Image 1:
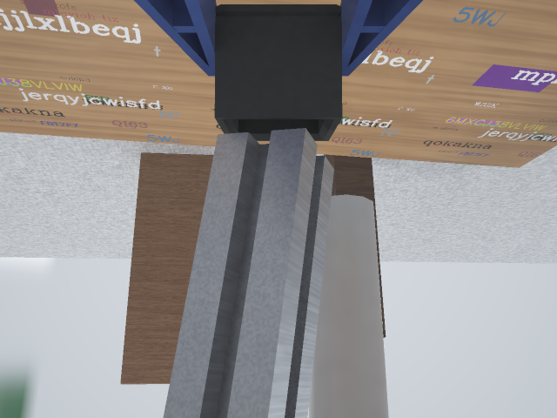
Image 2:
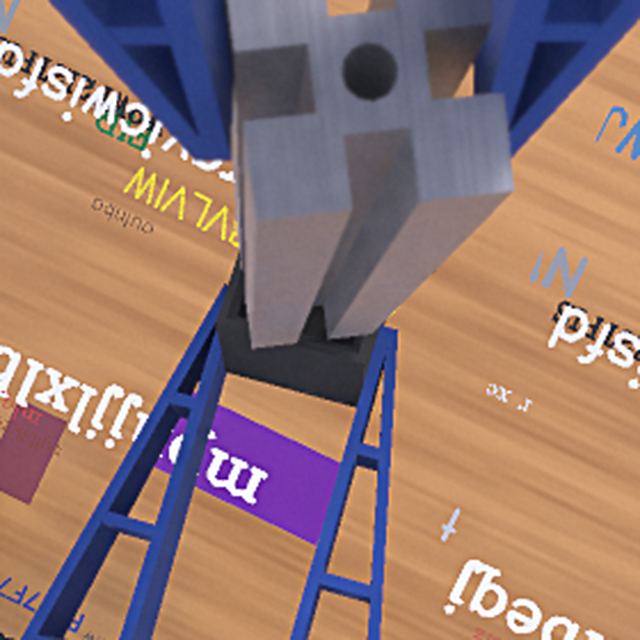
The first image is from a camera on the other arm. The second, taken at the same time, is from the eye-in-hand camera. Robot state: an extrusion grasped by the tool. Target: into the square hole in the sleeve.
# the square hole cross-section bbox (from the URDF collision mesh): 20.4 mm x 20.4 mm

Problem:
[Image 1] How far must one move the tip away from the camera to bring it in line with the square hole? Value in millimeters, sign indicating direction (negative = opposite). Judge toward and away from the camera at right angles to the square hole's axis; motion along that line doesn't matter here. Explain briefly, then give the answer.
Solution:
Image 1: tip at (278, 152), square hole at (278, 130)
Image 2: tip at (304, 280), square hole at (311, 274)
Let g be the gap along the axis, d the offset away from image 1's camera, and s the offset to the right in image 1
s ≈ 0.0 mm
In image 1 it looks 4.8 mm out along the axis: 0.98 g + 0.2 d = 4.8
In image 2 it looks -0.9 mm out along the axis: 0.42 g + 0.87 d + 0.26 s = -0.9
Solving: g = 5.7 mm, d = -3.8 mm
Answer: 3.8
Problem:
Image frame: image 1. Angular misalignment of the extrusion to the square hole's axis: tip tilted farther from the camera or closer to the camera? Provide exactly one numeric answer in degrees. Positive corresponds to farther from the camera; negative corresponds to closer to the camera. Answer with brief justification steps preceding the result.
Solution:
If it were straight, the extrusion would be seen about 81° from end-on
It's seen about 66° from end-on
Its rear end leans 81 - 66 = 15° closer to the camera, so its tip points farther from the camera
Answer: 15
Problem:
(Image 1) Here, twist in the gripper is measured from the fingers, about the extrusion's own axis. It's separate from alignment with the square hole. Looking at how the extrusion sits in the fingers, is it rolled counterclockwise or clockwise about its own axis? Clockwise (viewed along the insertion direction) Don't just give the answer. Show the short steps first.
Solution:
Across its tip, its midline runs from (238, 154) to (321, 150)
Square in the fingers, that would run from (236, 152) to (322, 152)
So it's rolled about 7° counterclockwise
Answer: Counterclockwise
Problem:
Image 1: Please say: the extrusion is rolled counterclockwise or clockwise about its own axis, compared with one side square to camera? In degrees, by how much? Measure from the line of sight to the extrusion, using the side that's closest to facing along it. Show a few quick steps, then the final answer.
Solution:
Across its tip, its midline runs from (238, 154) to (321, 150)
Square to the camera, that would run from (234, 145) to (322, 159)
So it's rolled about 26° counterclockwise
Answer: Counterclockwise, 26 deg
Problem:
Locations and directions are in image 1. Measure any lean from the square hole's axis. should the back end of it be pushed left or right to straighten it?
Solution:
right
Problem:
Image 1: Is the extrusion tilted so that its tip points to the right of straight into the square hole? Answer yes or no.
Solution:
yes
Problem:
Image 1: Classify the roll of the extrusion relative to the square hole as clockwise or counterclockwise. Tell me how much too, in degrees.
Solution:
Counterclockwise, 24 deg
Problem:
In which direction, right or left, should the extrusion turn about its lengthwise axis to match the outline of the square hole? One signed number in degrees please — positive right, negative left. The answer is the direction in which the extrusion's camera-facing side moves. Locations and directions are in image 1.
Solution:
24
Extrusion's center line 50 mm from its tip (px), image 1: (243, 390)
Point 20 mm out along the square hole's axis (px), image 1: (278, 217)
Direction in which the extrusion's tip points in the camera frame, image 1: [0.13, -0.94, 0.30]
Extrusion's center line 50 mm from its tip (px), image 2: (322, 222)
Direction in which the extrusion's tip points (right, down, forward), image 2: [-0.06, -0.07, 1.00]
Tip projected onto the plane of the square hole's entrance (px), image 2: (304, 294)
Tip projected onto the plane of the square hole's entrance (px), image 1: (278, 127)
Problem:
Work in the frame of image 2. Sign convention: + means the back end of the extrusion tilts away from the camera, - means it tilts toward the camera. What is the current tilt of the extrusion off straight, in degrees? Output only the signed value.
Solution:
-17
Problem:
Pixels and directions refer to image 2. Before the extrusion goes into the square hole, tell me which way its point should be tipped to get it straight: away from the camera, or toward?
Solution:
Toward
